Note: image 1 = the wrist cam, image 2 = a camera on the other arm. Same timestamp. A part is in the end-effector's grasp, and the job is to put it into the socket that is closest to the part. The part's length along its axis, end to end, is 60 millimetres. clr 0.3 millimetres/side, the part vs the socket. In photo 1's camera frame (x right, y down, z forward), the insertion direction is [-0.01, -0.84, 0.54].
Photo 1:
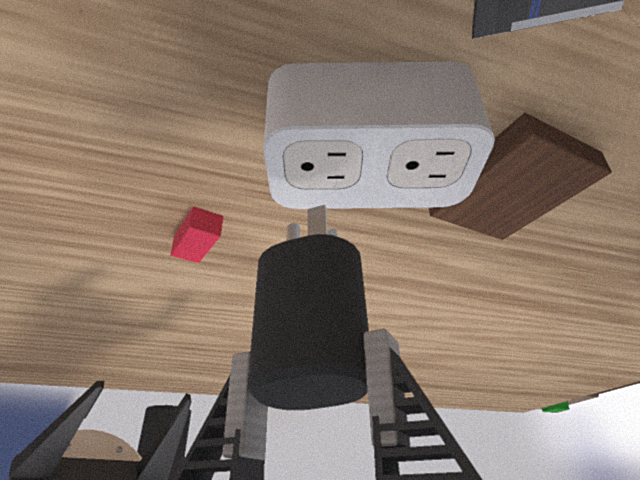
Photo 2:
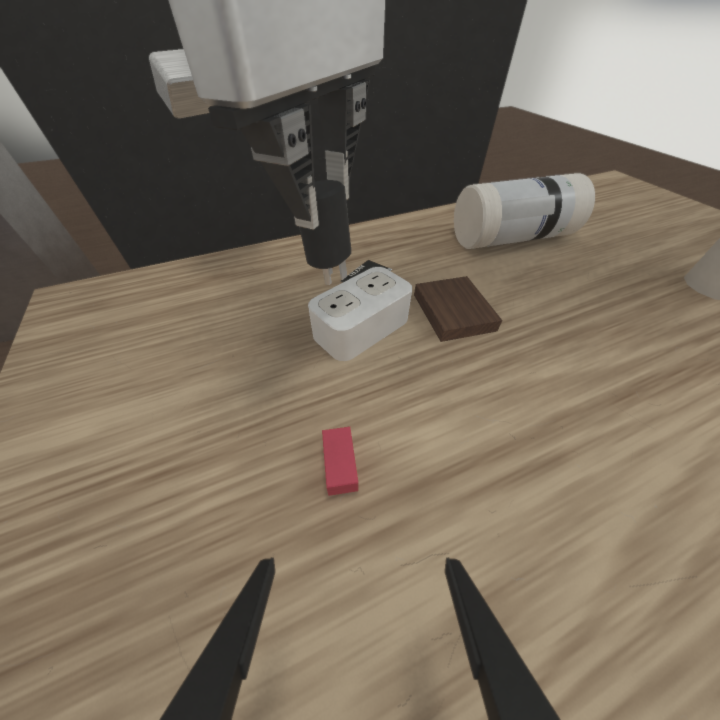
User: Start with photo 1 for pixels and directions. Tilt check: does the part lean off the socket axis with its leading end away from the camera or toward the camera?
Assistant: Away

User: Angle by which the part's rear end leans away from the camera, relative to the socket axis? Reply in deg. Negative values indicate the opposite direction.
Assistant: -8
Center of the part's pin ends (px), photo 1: (309,222)
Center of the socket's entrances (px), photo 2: (339,303)
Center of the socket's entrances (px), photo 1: (322,166)
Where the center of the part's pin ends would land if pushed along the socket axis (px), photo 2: (335,306)
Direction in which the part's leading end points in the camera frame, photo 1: [-0.02, -0.77, 0.64]

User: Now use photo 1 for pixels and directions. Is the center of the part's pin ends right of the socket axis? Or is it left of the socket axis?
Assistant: Left

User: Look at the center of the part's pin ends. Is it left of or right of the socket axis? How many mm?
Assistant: Left, 5 mm
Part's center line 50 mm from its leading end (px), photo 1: (310,357)

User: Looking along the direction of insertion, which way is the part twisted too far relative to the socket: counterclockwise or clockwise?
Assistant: counterclockwise

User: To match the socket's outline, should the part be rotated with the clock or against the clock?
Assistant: with
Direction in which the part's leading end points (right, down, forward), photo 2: [0.08, 0.72, 0.69]

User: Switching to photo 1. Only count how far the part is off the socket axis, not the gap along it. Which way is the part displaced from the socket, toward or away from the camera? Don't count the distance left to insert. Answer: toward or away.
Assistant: away

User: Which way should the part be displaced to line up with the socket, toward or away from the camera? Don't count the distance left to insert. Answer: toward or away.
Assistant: toward
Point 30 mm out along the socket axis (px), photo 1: (324,232)
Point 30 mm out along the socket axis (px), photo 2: (337,270)
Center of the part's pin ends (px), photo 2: (332,279)
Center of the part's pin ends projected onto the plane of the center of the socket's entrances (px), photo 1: (309,169)
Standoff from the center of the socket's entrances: 25 mm

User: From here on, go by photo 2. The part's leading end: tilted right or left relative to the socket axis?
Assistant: Right
